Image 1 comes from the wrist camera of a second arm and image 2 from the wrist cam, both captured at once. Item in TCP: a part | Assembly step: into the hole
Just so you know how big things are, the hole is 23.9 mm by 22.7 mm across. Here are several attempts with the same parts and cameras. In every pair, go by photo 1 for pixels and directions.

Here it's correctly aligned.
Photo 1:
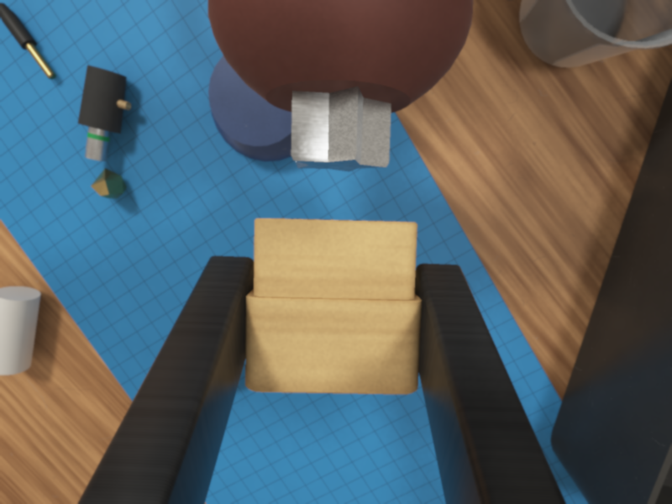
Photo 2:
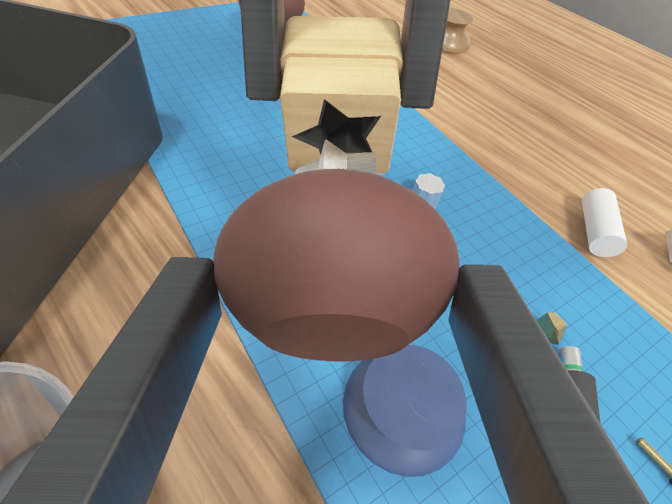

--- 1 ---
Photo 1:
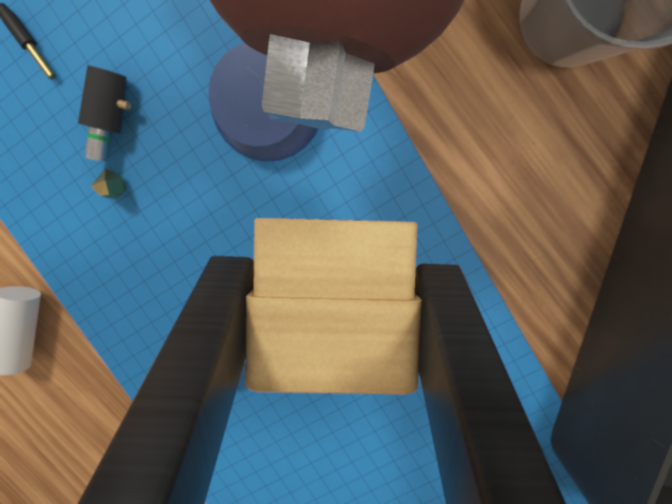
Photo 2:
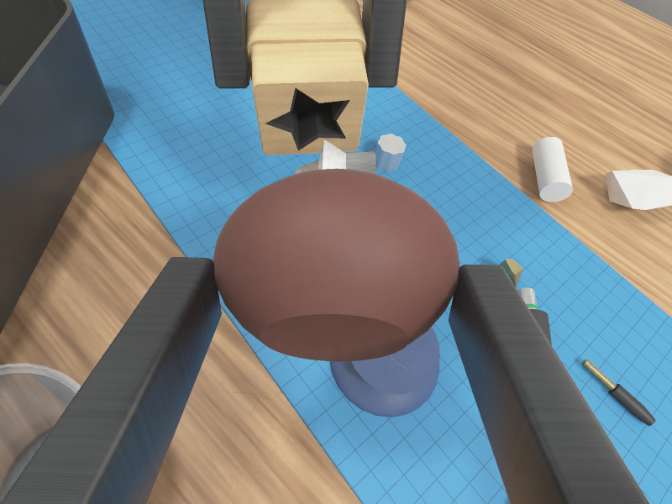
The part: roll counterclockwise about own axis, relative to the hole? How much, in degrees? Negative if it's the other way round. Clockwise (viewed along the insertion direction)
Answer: 3
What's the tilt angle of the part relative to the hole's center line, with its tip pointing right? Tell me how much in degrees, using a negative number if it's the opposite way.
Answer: -7
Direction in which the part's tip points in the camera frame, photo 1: [-0.15, 0.97, 0.19]

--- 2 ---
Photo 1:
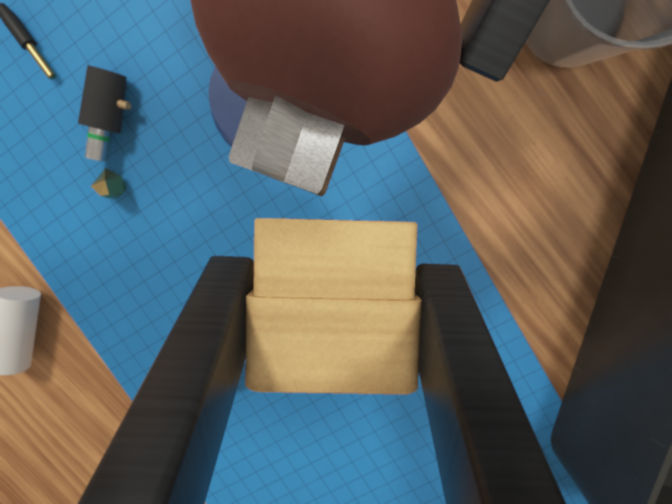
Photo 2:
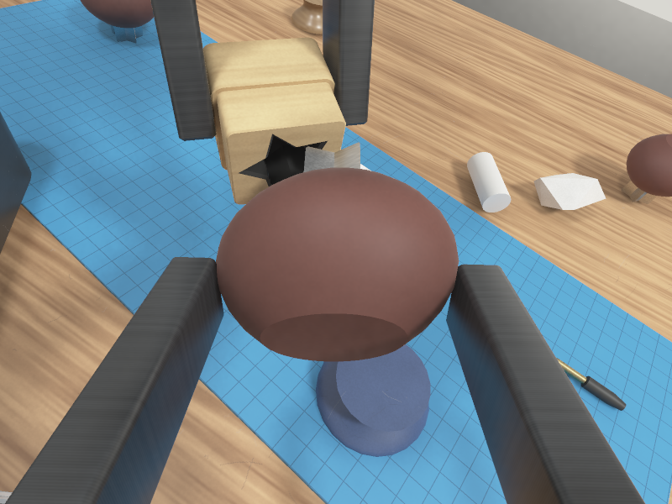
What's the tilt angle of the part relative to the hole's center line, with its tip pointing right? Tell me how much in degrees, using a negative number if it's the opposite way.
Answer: -18
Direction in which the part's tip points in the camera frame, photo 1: [-0.34, 0.93, 0.10]

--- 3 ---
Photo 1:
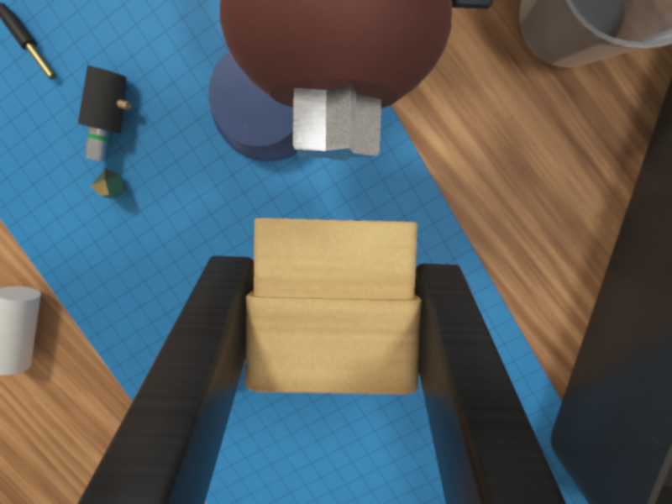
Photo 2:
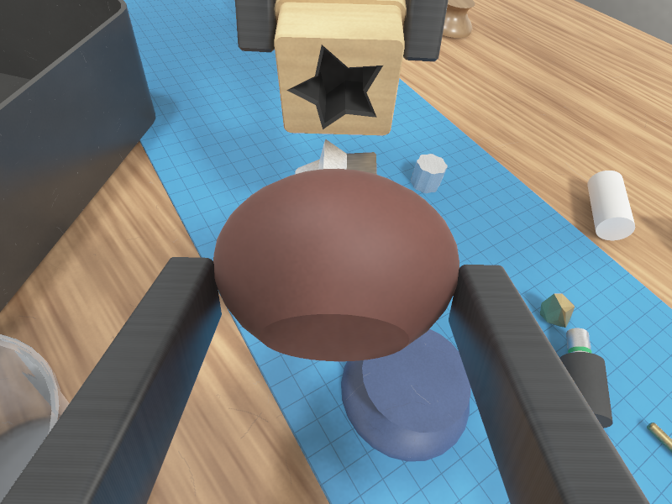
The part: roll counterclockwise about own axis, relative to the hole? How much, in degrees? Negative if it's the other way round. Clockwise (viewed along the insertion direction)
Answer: 0
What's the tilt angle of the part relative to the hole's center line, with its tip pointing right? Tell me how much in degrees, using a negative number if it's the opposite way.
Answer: 0
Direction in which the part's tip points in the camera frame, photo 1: [-0.03, 1.00, 0.08]

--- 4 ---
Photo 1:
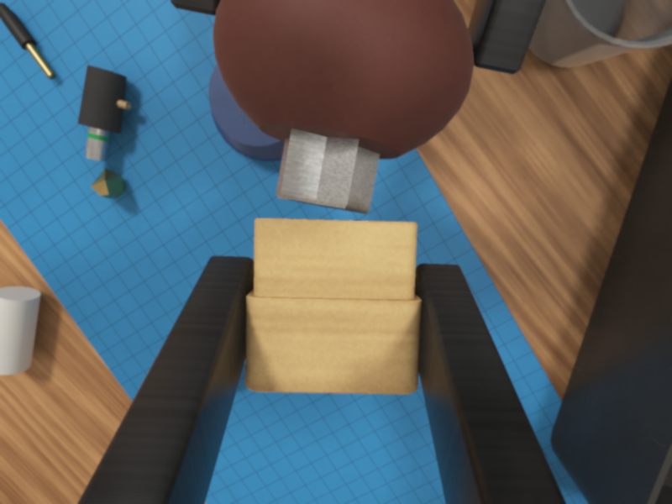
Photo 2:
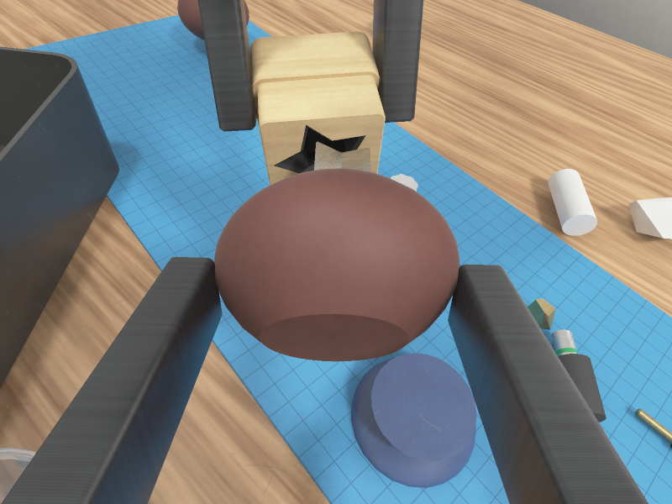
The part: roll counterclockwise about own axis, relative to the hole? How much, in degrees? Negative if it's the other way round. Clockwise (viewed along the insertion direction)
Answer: 11
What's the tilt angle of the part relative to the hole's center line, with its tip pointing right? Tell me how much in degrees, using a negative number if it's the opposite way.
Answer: -9
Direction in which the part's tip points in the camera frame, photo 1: [-0.18, 0.98, 0.08]

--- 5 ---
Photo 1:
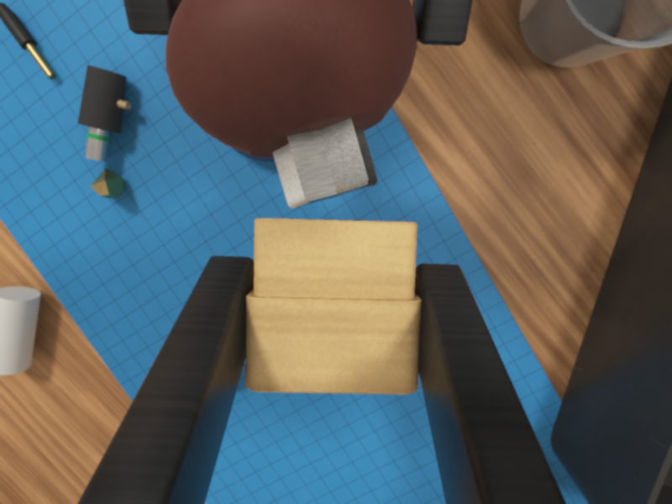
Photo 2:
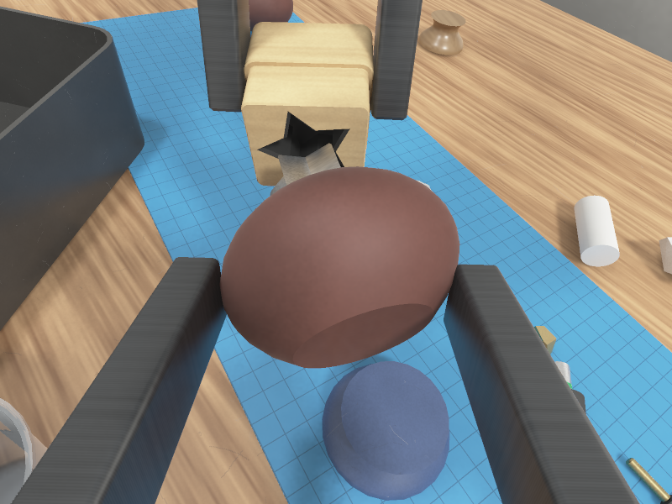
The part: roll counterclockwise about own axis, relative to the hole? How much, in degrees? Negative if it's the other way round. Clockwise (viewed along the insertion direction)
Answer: 21
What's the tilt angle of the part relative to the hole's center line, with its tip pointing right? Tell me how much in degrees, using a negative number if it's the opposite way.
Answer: 18
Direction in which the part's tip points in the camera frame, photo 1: [0.28, 0.96, 0.09]
